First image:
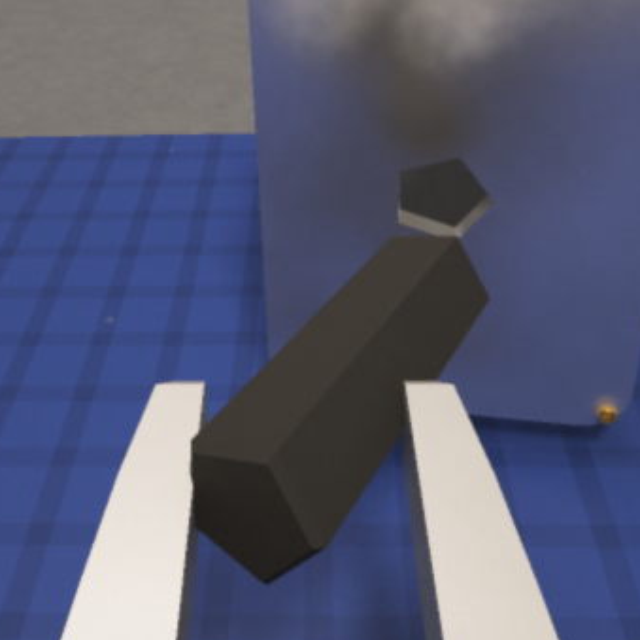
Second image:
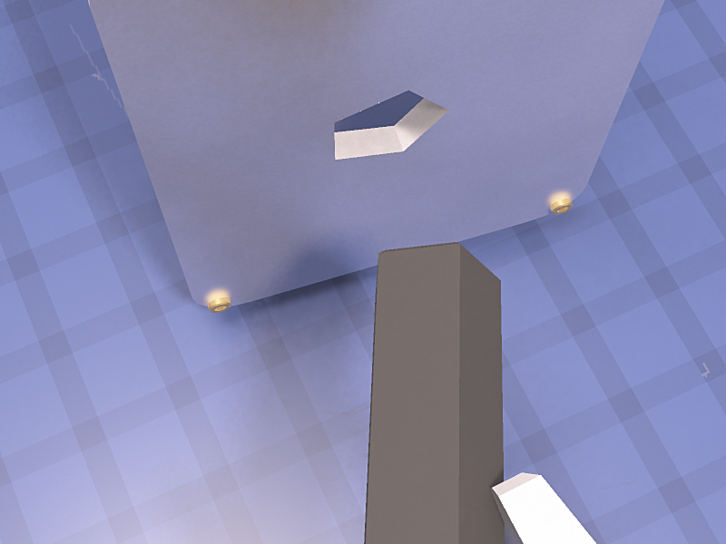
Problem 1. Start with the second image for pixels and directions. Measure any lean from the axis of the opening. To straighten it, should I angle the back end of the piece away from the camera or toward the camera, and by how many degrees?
Away from the camera, 13 degrees

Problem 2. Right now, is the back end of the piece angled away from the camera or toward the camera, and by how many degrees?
Toward the camera, 13 degrees

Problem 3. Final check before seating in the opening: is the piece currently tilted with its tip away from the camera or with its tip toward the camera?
It is tilted with its tip 13° away from the camera.

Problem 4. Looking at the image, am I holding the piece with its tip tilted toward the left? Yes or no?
No

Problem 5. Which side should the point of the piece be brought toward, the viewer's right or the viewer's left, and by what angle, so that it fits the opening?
The viewer's left, 18°

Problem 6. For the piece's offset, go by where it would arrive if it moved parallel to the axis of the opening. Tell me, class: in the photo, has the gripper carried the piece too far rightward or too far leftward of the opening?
It has carried it too far leftward.

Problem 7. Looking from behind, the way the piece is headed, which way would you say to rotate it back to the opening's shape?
Counterclockwise.

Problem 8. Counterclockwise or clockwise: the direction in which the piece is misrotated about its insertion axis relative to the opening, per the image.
clockwise

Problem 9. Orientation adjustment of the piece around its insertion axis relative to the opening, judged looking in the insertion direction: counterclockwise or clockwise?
counterclockwise
